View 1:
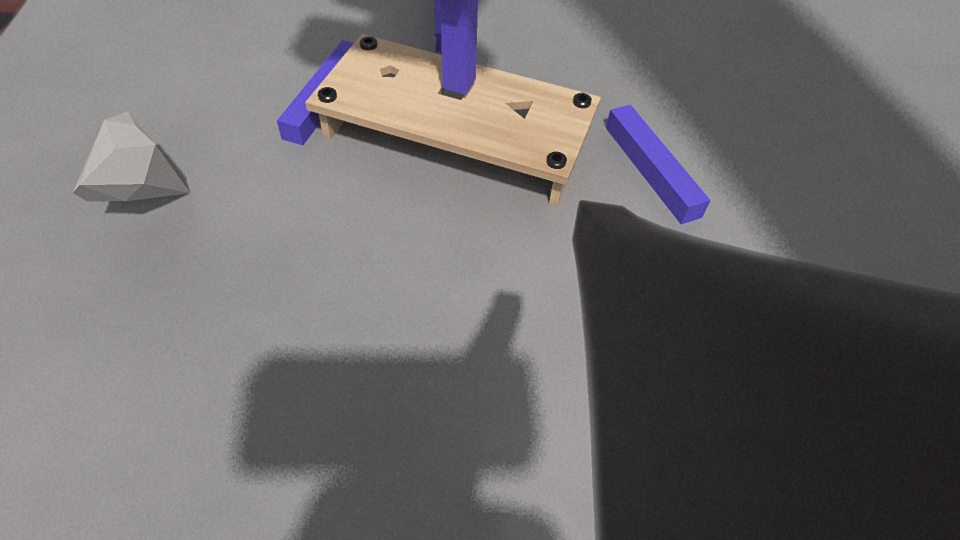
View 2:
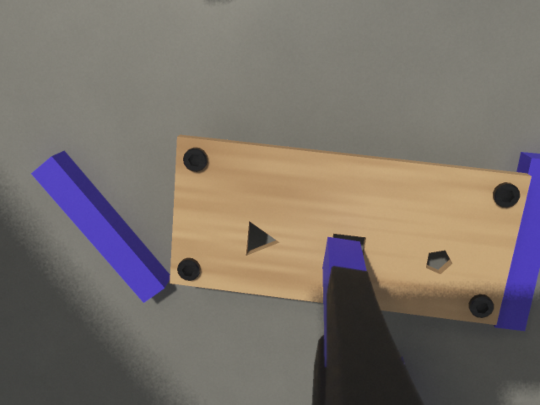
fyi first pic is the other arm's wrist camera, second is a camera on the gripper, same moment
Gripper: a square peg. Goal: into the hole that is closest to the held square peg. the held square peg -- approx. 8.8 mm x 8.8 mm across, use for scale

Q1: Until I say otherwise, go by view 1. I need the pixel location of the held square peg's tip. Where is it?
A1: [459, 83]

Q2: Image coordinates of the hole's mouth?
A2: [453, 89]

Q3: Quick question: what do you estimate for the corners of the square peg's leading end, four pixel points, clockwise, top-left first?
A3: [452, 72], [475, 79], [465, 94], [442, 87]

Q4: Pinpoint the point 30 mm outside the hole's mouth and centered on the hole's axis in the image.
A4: [455, 11]

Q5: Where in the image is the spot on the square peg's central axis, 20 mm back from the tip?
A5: [459, 33]

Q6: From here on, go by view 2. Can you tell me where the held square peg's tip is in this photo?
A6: [341, 254]

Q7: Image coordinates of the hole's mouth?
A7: [347, 250]

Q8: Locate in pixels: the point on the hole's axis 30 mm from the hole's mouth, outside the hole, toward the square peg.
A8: [353, 298]

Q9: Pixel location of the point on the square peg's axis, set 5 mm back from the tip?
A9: [341, 260]

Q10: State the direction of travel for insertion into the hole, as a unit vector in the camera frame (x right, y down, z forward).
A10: [0.09, -0.28, 0.96]

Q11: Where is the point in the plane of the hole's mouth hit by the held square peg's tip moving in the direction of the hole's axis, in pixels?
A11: [340, 250]

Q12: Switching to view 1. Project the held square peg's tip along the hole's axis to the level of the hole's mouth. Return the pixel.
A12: [459, 90]

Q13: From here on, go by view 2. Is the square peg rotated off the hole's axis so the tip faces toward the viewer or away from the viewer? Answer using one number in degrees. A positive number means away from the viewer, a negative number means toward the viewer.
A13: 2

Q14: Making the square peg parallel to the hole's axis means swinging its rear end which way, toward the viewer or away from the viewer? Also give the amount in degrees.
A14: 2 degrees away

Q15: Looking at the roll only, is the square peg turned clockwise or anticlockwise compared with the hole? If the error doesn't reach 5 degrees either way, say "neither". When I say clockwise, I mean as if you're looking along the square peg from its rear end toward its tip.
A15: neither

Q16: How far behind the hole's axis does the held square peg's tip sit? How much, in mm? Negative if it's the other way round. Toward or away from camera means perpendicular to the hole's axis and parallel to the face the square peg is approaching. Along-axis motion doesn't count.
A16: -0.3

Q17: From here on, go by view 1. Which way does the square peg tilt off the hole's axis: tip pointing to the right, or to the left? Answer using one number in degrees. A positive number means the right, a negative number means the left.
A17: 1
